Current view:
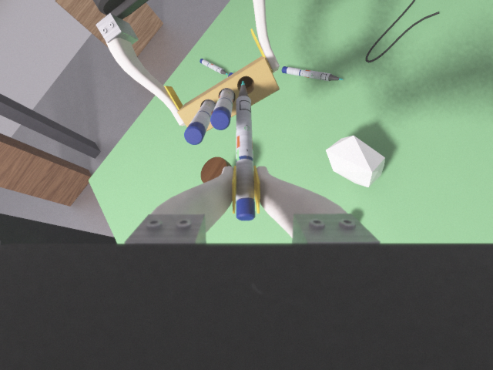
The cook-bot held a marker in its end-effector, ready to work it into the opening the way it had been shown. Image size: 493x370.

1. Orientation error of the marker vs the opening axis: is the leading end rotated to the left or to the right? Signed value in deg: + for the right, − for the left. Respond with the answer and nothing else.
-1
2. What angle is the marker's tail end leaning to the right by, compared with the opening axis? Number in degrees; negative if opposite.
1
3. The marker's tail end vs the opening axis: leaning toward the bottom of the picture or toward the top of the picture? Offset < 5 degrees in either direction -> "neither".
Down
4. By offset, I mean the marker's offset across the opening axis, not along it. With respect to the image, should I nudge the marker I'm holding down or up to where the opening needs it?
down
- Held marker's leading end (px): (243, 81)
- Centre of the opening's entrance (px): (246, 85)
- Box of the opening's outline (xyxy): [237, 76, 254, 94]
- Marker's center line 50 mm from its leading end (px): (244, 128)
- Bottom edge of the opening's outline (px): (245, 94)
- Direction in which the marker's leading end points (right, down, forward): [0.00, -0.89, 0.46]
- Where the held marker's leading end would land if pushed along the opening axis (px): (243, 81)
